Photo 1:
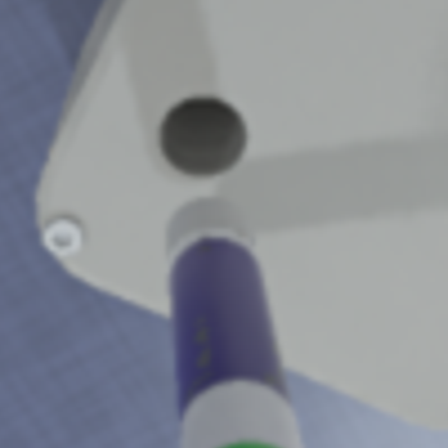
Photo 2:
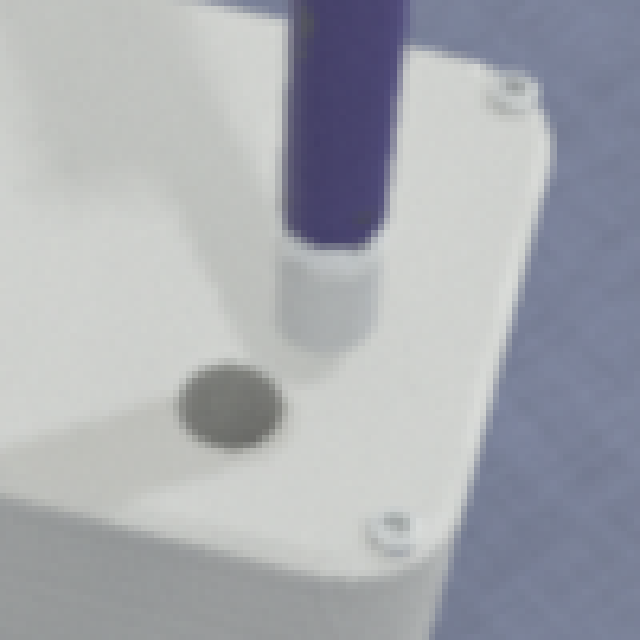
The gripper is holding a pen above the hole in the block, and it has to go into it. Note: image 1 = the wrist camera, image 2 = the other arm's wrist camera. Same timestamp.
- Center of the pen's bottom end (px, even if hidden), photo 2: [324, 320]
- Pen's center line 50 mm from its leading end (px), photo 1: [236, 421]
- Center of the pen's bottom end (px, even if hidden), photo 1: [208, 234]
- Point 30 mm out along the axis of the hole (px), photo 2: [251, 205]

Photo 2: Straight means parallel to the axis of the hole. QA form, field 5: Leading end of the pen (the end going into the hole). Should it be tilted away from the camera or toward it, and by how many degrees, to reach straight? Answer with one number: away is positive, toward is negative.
2°

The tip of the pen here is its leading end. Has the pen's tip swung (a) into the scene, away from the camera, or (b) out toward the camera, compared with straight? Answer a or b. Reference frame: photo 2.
b
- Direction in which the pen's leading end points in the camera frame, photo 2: [0.04, 0.60, 0.80]
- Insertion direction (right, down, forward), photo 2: [0.00, 0.56, 0.83]
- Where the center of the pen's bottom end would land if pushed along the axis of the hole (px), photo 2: [313, 389]
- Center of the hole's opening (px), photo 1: [203, 137]

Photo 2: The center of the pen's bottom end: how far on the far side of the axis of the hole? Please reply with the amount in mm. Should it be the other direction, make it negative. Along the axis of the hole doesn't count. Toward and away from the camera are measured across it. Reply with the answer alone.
3.2

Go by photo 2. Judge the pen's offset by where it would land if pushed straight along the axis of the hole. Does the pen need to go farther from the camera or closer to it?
Closer to the camera, by 3.2 mm.
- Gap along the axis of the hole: 11.1 mm
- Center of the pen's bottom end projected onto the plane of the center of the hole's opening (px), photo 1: [209, 202]
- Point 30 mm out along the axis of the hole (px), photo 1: [200, 223]

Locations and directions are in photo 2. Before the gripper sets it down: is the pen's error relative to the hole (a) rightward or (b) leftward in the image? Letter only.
a

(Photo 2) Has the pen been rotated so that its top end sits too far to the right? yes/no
no

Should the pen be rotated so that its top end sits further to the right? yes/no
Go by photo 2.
yes
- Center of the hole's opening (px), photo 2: [230, 406]

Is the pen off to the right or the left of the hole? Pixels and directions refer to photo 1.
It's off to the right.
